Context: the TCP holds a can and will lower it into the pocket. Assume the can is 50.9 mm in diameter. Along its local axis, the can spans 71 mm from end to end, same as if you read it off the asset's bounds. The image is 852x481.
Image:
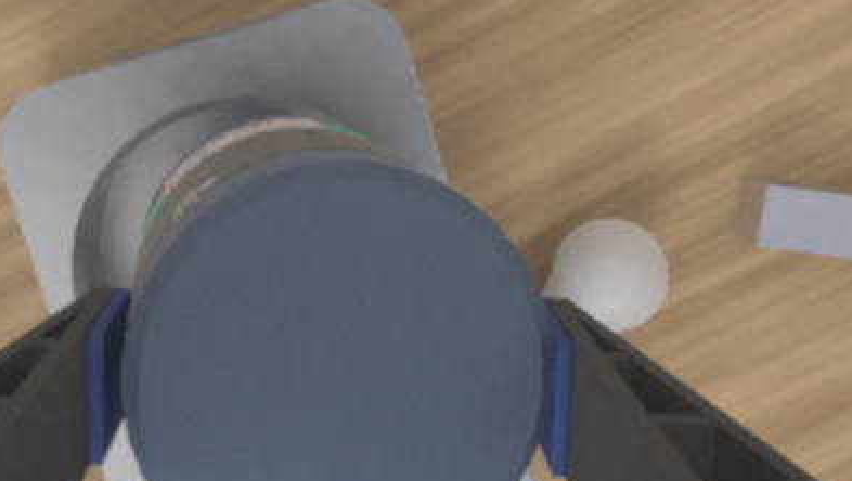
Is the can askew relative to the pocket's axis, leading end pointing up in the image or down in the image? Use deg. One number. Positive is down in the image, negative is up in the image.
2
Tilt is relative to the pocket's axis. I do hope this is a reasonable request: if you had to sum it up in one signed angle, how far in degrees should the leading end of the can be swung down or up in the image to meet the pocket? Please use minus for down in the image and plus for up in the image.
+2°
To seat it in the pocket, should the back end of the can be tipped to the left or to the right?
left
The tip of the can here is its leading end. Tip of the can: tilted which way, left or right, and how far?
5° to the left
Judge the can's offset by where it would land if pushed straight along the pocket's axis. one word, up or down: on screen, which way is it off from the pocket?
up
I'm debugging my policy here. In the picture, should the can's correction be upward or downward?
Downward
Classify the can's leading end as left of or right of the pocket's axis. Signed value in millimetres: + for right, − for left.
7
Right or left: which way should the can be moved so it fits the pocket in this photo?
left
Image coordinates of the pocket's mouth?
[245, 268]
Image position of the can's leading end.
[284, 257]
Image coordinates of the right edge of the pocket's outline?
[407, 267]
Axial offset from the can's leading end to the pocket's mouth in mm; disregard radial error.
Can't tell exactly when looking along the axis: about 2 to 25 mm. A look from the side would help.
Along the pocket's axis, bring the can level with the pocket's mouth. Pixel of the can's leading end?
[284, 245]
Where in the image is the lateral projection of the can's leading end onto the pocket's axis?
[244, 282]
